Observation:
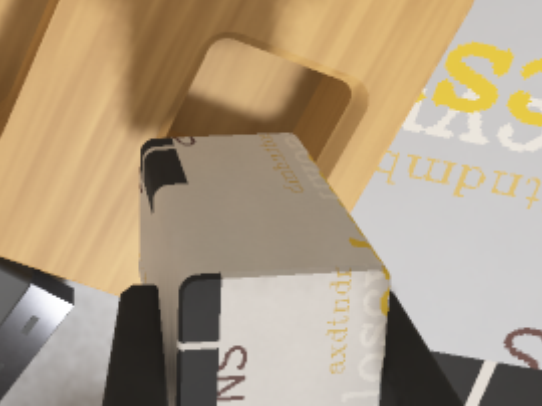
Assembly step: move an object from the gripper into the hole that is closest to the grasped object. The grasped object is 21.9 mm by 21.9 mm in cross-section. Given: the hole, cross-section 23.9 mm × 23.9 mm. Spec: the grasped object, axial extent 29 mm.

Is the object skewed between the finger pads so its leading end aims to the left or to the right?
Left
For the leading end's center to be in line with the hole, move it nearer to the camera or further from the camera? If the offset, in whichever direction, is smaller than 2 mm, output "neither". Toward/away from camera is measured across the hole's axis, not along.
neither
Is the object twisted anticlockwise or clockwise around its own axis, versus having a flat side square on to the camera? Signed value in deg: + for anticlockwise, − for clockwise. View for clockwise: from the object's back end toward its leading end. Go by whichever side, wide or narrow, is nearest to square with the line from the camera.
-21.6
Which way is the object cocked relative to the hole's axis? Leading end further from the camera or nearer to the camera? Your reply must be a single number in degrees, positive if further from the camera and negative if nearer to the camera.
+2.9
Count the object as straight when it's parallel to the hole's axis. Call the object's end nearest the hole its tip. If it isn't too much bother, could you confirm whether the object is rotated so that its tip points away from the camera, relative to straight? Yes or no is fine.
Yes
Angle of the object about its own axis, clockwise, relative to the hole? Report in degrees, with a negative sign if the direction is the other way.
-22.1
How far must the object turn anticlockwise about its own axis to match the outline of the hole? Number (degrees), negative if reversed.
-22.1
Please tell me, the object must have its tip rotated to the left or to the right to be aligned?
To the right.
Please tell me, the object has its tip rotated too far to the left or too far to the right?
Too far to the left.
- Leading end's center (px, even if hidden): [217, 207]
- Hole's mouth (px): [257, 131]
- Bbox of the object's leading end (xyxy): [141, 133, 296, 278]
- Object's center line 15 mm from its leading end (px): [247, 278]
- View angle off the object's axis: 34.9°
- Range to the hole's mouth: 13.0 cm
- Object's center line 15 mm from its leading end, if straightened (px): [236, 287]
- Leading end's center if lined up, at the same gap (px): [277, 188]
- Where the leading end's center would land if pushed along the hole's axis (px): [204, 147]
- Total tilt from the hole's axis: 6.4°
